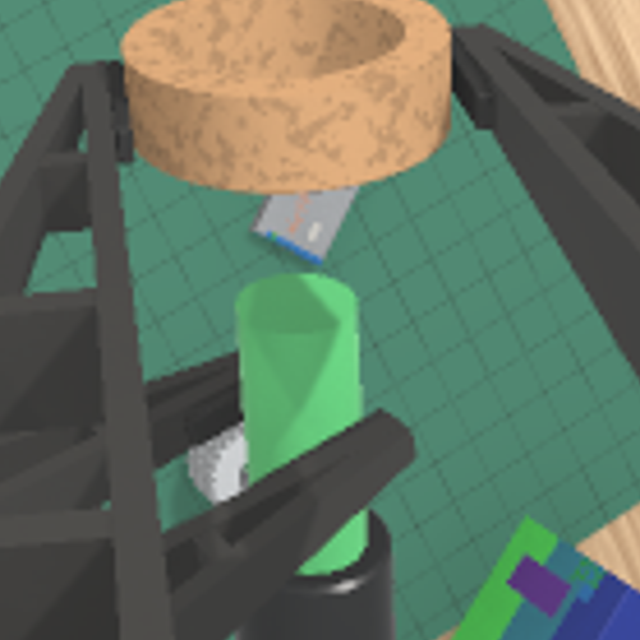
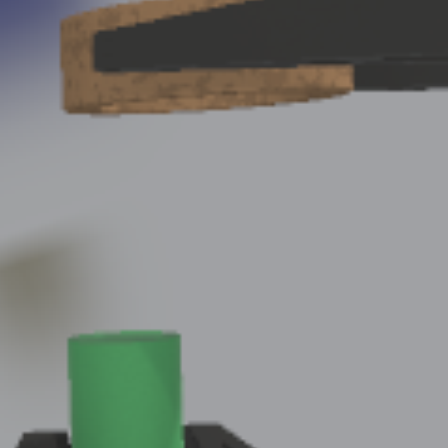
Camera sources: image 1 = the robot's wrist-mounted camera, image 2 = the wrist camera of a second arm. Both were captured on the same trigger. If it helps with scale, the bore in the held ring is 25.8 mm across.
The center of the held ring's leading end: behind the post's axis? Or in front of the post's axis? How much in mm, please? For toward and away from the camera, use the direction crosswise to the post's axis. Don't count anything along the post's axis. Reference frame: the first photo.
11.8 mm in front
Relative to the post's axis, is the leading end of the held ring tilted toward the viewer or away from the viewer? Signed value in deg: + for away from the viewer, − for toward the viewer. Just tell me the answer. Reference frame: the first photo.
0
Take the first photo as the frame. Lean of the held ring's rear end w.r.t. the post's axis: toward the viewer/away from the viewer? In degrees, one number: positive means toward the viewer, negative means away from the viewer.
0
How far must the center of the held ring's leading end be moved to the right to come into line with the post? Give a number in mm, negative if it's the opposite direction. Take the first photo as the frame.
-0.4
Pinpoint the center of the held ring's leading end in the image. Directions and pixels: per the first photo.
(288, 124)
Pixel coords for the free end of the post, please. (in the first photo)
(295, 302)
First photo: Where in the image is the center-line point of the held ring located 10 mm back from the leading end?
(283, 38)
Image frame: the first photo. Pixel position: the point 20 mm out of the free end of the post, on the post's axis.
(286, 153)
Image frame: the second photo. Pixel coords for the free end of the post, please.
(123, 336)
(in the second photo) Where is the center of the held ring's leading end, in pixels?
(204, 103)
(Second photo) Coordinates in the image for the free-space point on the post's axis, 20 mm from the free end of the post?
(118, 181)
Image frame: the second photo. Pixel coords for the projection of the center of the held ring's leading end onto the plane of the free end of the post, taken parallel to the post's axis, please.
(210, 337)
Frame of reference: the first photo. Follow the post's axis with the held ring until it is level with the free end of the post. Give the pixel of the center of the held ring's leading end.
(301, 354)
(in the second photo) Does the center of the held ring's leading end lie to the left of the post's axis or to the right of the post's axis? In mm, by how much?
11.0 mm right
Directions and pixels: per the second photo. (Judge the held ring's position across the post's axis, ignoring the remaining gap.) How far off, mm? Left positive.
-11.0 mm
